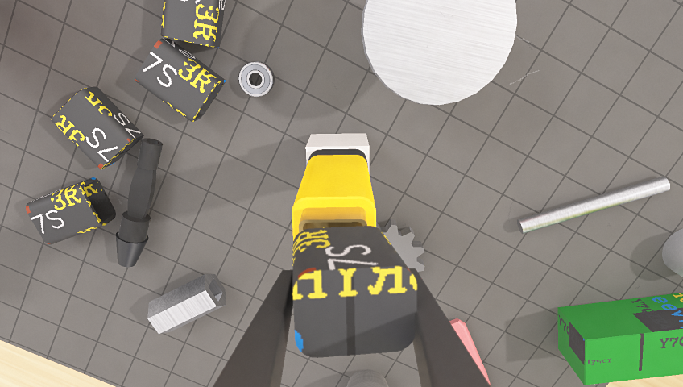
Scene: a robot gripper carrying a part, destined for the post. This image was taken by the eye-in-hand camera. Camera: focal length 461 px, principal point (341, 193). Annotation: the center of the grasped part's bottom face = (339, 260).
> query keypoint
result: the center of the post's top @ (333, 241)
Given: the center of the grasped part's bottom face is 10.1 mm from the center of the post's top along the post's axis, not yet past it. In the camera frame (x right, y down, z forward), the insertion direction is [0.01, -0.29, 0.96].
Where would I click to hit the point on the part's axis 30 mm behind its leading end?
(355, 310)

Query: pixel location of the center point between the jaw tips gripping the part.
(348, 279)

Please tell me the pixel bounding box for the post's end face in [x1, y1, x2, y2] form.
[298, 219, 367, 262]

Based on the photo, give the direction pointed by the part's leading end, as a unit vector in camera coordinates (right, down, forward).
[-0.10, -0.18, 0.98]

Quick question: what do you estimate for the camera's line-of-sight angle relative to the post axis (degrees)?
23 degrees

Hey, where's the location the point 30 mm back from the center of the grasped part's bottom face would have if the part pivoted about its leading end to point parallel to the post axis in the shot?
(338, 326)

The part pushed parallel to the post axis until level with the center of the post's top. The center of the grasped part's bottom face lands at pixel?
(340, 244)

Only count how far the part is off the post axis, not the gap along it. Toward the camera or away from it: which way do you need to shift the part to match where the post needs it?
Toward

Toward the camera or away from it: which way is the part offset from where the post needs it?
Away

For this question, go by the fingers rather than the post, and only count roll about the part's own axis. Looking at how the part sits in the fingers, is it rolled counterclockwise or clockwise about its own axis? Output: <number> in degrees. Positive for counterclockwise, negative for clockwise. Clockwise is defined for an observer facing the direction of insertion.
0

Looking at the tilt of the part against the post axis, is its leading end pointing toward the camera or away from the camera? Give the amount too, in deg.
away, 7 degrees

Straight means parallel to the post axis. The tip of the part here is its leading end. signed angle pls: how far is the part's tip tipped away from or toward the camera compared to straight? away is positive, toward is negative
+7°

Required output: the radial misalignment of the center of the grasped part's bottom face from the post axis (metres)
0.002 m
